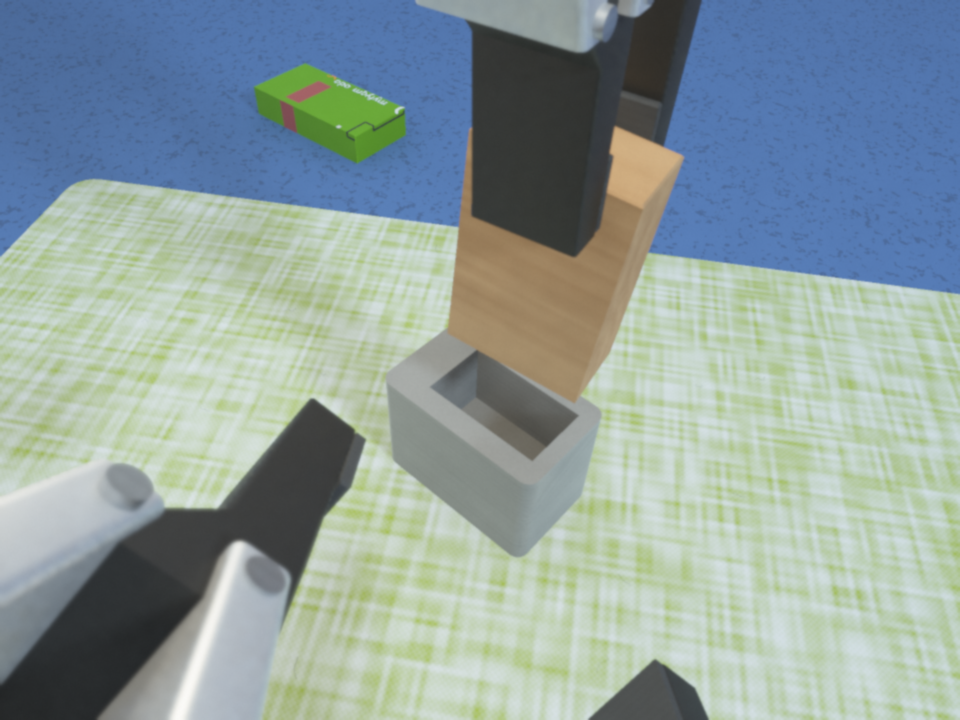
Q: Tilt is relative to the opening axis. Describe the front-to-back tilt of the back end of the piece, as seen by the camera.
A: Leaning toward the camera
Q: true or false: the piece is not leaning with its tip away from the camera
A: false
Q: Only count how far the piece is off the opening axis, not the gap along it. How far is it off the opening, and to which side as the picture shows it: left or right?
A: 5.4 mm to the right
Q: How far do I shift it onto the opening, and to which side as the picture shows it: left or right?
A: 5.4 mm to the left
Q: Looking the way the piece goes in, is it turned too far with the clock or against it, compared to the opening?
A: Against it
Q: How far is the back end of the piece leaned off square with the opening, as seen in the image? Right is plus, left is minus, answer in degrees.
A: 4.3°
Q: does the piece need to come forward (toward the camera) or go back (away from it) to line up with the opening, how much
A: back, 4.4 mm
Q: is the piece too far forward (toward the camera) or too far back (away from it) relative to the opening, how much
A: too far forward, 4.4 mm
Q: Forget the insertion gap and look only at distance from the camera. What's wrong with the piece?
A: Too close to the camera.
